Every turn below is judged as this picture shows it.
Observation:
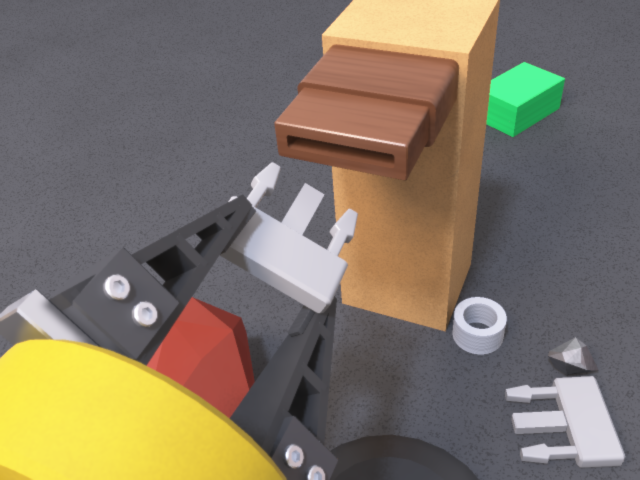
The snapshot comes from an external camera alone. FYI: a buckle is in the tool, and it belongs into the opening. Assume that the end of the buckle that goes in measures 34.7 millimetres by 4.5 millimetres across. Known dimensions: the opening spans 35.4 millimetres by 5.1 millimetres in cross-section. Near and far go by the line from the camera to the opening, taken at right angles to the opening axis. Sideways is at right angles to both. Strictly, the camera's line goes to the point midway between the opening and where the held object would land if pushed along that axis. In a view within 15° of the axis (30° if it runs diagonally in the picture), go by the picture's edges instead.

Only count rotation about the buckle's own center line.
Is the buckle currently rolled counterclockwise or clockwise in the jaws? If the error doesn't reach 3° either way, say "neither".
counterclockwise
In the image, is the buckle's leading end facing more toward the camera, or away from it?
away
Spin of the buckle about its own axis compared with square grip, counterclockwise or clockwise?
counterclockwise
